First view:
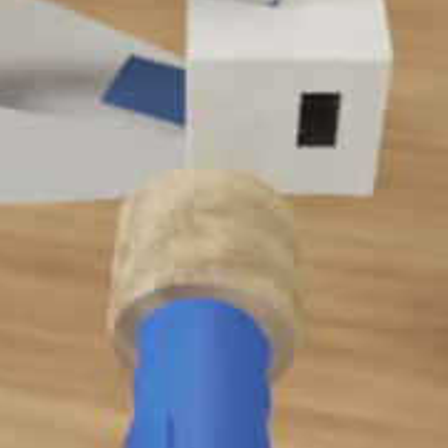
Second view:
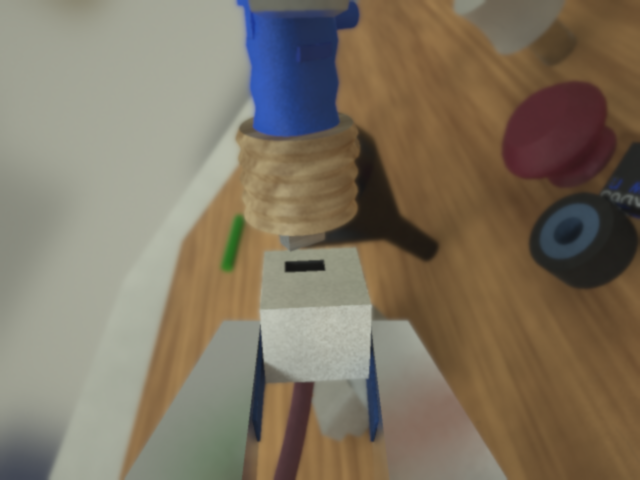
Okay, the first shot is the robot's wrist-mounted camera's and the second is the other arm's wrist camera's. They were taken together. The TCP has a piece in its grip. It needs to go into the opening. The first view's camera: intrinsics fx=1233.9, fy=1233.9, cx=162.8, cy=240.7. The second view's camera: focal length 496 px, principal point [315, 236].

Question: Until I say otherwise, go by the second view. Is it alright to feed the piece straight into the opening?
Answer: No. Twist the piece 29.7° clockwise, as seen from its tail end. Move the piece 11.0 mm away from the viewer. Then push it straight in.
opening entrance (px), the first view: [318, 120]
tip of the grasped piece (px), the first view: [210, 191]
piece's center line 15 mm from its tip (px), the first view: [205, 309]
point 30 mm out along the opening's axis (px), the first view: [340, 352]
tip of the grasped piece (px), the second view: [302, 242]
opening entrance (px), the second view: [304, 266]
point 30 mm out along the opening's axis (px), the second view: [299, 104]
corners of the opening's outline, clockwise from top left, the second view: [285, 261], [323, 259], [325, 270], [285, 272]
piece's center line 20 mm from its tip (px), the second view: [296, 116]
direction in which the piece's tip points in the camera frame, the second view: [0.03, 0.87, 0.49]
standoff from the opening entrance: 10.9 mm
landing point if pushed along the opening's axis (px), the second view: [304, 299]
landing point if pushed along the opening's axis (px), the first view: [210, 117]
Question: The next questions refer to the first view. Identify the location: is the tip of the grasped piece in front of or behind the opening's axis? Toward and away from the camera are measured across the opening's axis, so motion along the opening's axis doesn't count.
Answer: in front
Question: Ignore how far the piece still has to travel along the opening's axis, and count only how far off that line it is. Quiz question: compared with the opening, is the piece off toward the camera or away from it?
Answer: Toward it
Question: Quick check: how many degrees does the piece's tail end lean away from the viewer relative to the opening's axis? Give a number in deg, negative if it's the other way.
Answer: -1.0
